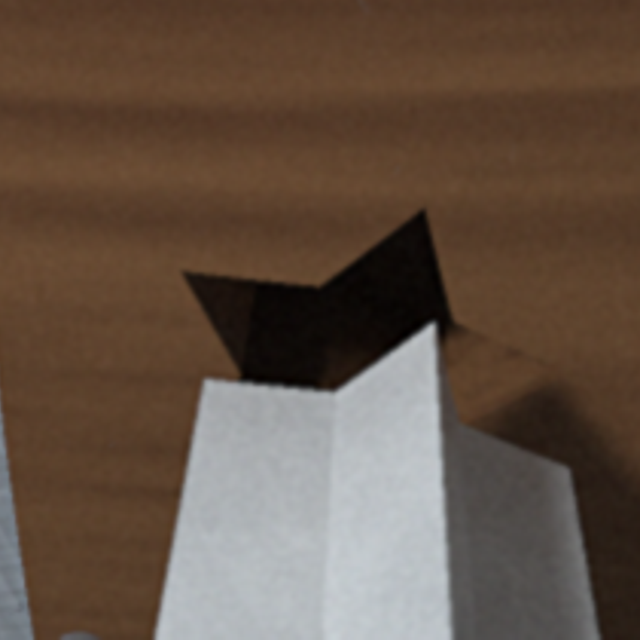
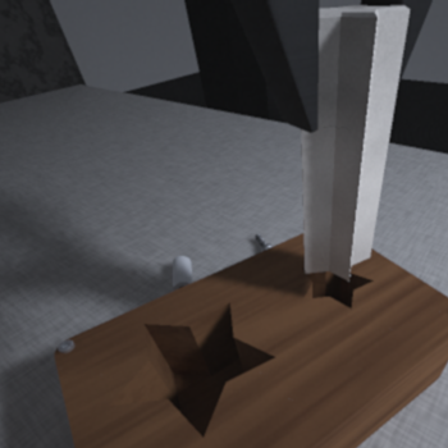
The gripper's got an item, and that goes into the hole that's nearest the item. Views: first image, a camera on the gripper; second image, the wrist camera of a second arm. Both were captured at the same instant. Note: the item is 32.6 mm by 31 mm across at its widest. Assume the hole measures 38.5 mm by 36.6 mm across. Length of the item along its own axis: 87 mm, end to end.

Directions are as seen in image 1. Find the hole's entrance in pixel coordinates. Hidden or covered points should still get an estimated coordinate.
(357, 377)

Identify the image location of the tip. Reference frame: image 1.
(370, 467)

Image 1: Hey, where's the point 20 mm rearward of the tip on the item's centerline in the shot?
(368, 615)

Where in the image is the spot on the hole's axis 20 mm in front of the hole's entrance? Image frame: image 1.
(353, 503)

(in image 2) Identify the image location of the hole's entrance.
(334, 281)

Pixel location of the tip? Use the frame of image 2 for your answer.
(333, 260)

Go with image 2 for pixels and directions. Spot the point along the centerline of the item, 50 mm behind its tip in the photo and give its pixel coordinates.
(340, 149)

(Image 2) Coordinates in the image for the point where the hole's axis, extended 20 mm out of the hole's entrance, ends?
(336, 249)

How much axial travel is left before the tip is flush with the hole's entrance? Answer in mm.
14.6 mm

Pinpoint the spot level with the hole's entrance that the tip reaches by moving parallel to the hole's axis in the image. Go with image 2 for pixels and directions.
(332, 282)

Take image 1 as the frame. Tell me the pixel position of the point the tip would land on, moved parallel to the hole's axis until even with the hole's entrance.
(372, 378)

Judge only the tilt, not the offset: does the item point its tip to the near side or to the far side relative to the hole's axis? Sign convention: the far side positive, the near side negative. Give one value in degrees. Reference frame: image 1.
-0.2
